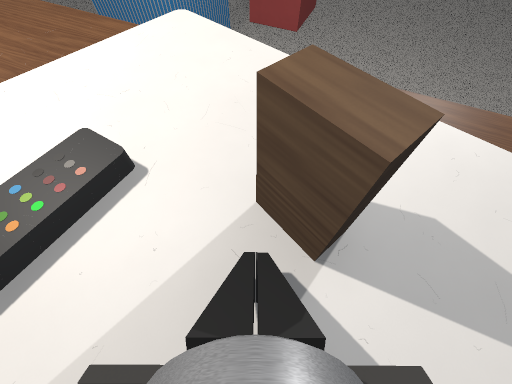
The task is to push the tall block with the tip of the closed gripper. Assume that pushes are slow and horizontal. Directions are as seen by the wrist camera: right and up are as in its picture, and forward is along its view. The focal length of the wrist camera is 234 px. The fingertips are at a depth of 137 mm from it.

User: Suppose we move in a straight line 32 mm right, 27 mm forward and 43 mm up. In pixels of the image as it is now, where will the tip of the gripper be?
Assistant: [301, 189]

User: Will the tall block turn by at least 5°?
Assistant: Yes.
